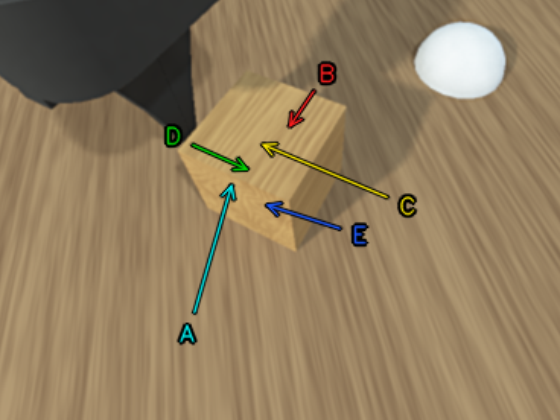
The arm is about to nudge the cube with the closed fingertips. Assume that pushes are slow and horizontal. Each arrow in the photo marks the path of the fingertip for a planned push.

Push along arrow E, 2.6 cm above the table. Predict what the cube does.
It slides, and turns clockwise by about 15° (seen from above).
